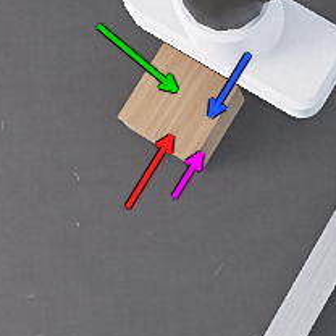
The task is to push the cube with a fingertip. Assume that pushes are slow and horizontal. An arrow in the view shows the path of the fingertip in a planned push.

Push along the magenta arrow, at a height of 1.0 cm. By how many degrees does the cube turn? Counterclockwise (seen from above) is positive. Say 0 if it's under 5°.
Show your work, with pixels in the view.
The push goes from [174, 196] to [200, 154].
In the view, it goes mostly up.
The center of mass is at [183, 108]. Projected to the push's height, it's at [186, 112].
The push's line passes right of the center of mass.
Pushing up, right of the center of mass, turns it counterclockwise.
Answer: 7
